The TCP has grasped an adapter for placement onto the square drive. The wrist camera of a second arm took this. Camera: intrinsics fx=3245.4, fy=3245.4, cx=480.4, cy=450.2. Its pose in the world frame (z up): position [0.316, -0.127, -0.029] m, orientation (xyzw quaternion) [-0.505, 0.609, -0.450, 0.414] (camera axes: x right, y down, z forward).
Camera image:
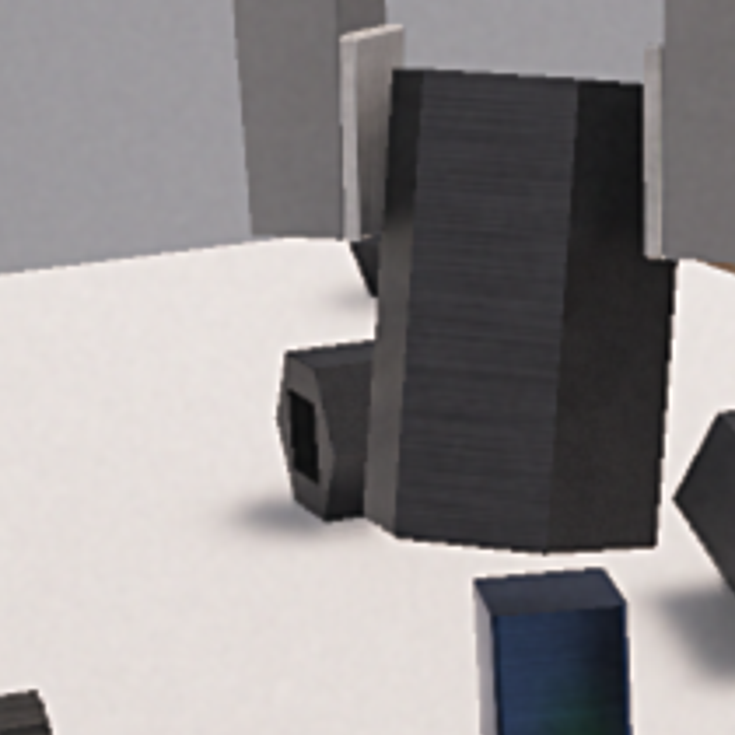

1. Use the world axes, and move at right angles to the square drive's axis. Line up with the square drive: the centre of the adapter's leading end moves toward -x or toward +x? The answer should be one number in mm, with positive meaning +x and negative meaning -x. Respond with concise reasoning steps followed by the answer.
Move to the right ≈ 3.5 mm, along [-0.15, -0.99, 0.00]
Move further from the camera ≈ 2.2 mm, along [0.99, -0.15, 0.00]
x: 3.5 × -0.15 + 2.2 × 0.99 = 1.7 mm
Answer: 1.7
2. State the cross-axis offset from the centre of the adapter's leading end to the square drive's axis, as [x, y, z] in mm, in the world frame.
[1.6, -3.7, 0.0]
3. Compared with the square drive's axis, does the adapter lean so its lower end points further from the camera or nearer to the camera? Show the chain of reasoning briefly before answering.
If it were straight, the adapter would be seen about 74° from end-on
It's seen about 83° from end-on
Its upper end leans 83 - 74 = 9° further from the camera, so its lower end points nearer to the camera
Answer: Nearer
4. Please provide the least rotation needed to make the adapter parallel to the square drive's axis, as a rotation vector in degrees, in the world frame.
[-8, -8, 0]
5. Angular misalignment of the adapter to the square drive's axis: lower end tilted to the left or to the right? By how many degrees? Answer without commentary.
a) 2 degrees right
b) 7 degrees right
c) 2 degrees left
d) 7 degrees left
d
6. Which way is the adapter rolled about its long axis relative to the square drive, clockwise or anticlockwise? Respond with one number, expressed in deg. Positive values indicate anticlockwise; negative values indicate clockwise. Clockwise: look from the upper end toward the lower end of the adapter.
-26
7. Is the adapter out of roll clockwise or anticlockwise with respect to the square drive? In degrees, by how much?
26 degrees clockwise
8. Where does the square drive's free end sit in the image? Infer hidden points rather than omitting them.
(548, 591)
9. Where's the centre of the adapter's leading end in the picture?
(508, 533)
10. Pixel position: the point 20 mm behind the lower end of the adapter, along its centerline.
(523, 314)
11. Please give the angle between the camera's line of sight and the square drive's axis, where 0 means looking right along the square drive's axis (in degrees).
73
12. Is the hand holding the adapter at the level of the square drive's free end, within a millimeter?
No
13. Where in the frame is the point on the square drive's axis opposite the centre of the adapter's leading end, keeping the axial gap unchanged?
(545, 525)
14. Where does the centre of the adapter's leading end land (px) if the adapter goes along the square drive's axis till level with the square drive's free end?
(511, 599)
